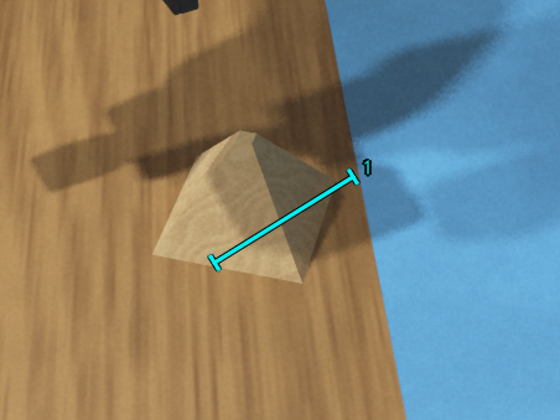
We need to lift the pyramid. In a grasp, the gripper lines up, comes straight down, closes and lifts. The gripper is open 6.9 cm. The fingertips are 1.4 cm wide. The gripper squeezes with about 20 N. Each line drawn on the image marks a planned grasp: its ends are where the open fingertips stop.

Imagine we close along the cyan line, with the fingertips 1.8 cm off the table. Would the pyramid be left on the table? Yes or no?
Yes
